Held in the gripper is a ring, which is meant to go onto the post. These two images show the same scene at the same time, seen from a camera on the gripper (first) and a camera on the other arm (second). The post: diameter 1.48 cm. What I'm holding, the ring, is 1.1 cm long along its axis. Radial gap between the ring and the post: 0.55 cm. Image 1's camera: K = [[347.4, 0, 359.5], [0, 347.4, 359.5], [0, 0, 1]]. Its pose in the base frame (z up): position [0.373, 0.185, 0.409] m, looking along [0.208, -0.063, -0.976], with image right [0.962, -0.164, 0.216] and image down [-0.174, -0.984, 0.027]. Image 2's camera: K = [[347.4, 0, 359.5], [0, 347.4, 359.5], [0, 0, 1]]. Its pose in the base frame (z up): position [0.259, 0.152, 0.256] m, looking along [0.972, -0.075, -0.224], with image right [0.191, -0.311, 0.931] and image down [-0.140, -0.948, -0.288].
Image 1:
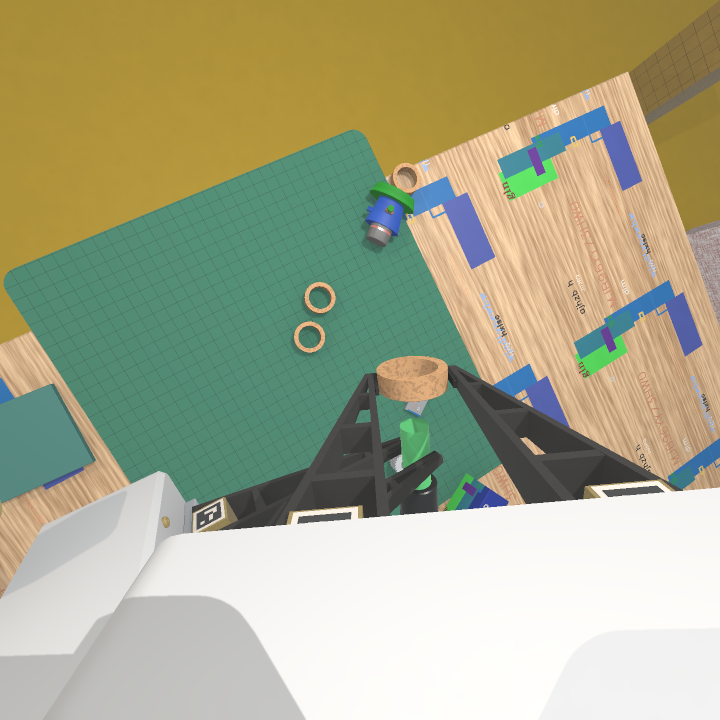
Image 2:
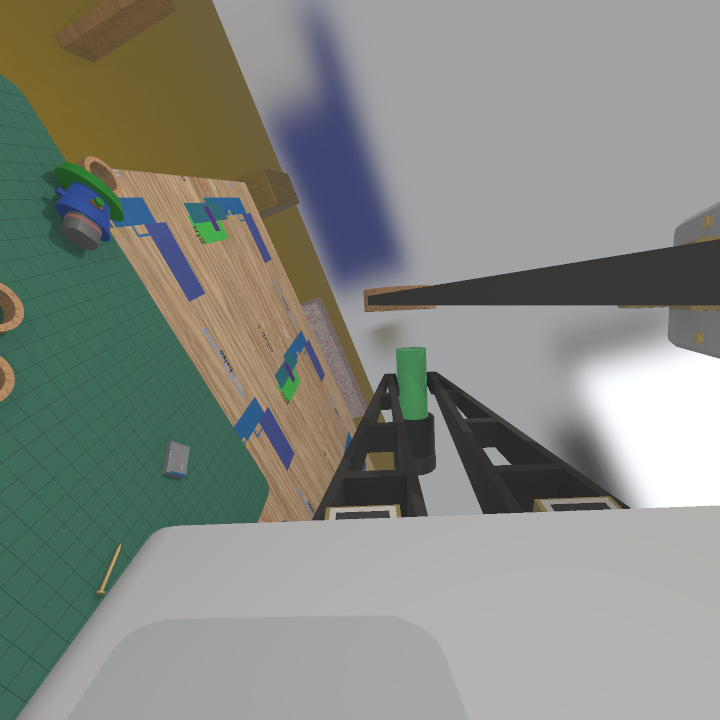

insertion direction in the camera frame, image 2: [0.05, 0.99, 0.13]
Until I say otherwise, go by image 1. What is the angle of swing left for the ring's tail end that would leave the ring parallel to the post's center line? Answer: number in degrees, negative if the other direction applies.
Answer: 0
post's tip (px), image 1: (414, 425)
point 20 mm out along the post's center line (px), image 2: (409, 307)
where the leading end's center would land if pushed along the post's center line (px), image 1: (414, 420)
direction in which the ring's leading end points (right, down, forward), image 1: [0.10, 0.94, 0.32]
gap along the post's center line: 19.1 mm
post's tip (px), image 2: (410, 348)
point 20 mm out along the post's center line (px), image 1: (412, 389)
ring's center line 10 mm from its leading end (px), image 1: (411, 368)
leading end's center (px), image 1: (412, 386)
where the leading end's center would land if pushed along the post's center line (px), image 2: (401, 348)
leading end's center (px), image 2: (399, 310)
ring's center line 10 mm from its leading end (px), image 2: (399, 289)
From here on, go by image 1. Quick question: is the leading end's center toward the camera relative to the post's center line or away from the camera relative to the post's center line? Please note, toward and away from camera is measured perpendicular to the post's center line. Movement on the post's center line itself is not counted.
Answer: away
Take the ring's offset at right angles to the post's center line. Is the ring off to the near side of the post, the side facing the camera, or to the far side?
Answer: far
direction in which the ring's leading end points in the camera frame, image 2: [0.05, 0.99, 0.13]
